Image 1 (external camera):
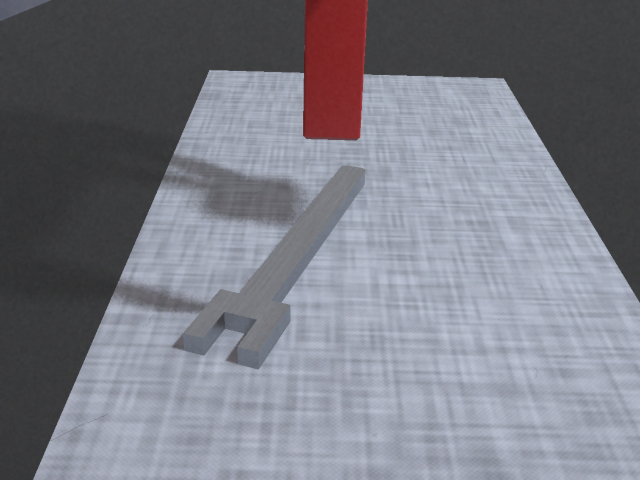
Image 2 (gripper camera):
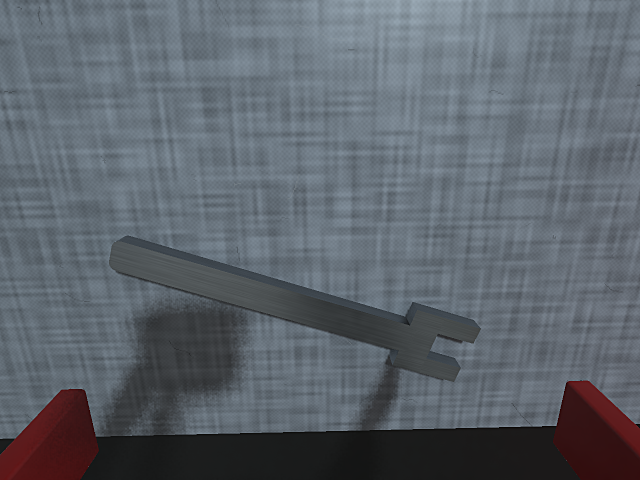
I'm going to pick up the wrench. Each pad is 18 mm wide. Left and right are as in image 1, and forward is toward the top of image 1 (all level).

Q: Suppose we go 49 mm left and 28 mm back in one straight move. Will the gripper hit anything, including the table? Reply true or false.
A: false
